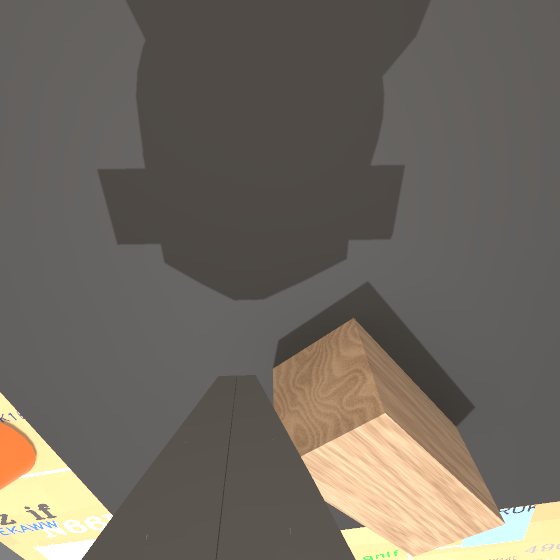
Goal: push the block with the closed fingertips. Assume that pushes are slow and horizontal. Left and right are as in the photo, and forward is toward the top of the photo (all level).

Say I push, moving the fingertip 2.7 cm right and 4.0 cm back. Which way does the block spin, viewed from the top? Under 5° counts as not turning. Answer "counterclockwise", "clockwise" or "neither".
counterclockwise

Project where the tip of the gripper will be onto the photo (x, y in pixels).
(321, 464)

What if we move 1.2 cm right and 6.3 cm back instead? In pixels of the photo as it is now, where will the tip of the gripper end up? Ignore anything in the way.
(279, 498)

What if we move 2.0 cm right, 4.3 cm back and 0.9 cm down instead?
(300, 446)

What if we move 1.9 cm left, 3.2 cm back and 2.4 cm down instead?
(201, 400)
